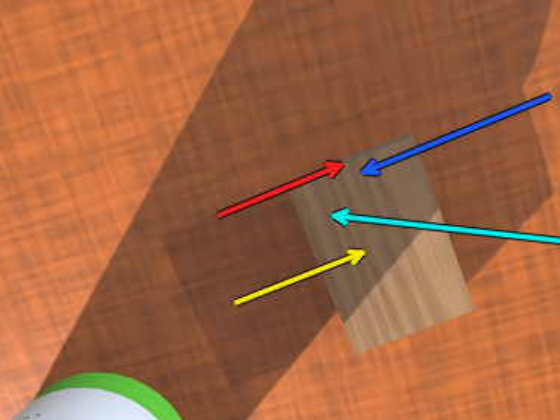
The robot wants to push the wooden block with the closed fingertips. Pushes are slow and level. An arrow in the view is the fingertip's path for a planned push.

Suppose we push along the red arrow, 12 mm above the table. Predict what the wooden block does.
It slides, and turns clockwise by about 45° (seen from above).
